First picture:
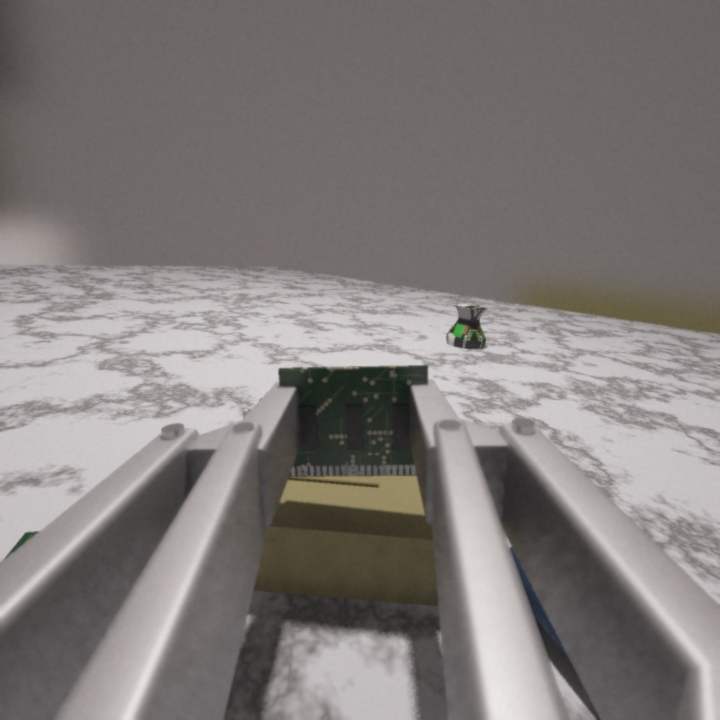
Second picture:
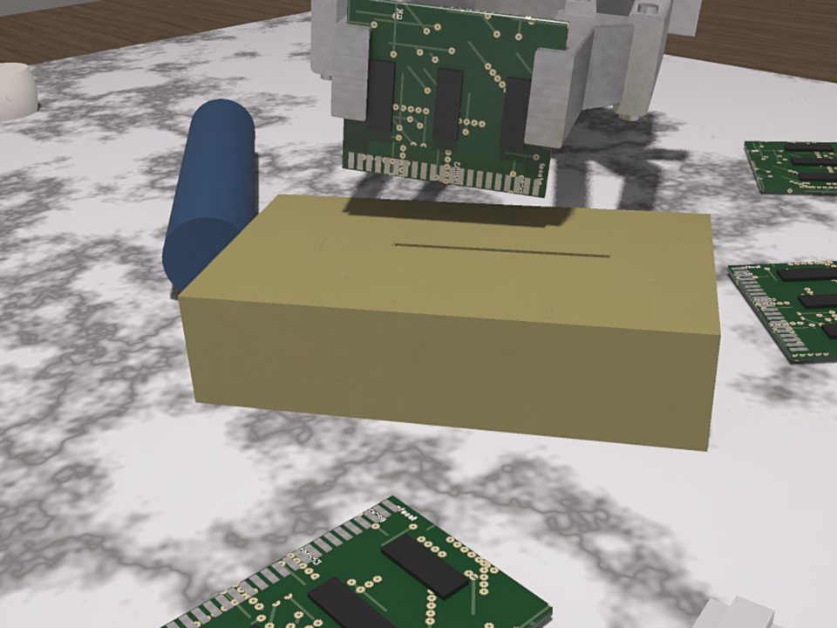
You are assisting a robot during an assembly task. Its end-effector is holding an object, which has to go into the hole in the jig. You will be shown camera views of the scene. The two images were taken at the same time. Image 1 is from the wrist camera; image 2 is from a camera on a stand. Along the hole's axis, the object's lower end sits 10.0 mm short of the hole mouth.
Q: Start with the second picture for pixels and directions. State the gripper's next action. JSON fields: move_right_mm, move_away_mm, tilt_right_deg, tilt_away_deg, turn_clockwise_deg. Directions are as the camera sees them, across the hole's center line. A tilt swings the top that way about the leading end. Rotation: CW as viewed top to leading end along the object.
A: {"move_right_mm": 11.8, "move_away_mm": -13.0, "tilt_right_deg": -6, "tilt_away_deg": 1, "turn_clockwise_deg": 0}
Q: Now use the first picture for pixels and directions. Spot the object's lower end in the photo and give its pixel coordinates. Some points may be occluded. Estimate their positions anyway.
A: (356, 475)
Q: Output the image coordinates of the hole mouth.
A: (315, 480)
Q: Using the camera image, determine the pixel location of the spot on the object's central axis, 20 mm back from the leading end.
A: (354, 417)
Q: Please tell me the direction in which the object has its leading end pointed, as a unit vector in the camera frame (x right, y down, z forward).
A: [0.02, 0.96, 0.28]
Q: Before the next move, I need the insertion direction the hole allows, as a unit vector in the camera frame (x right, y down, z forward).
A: [-0.09, 0.96, 0.28]
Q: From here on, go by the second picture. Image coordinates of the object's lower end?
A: (442, 182)
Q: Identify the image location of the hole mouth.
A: (499, 249)
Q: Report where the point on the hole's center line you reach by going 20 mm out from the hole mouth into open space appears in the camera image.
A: (499, 155)
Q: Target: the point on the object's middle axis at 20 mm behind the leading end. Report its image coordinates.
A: (450, 89)
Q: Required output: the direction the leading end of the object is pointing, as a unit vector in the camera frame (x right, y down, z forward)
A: [-0.07, 0.87, 0.48]
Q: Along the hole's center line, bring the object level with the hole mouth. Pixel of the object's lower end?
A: (443, 225)
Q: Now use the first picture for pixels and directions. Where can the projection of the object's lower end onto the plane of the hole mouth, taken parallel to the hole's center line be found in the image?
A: (354, 502)
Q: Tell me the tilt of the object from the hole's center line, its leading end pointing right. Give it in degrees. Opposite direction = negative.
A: 6
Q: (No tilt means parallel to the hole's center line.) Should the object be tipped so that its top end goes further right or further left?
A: right
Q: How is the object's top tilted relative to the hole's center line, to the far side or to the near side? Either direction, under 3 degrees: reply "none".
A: none
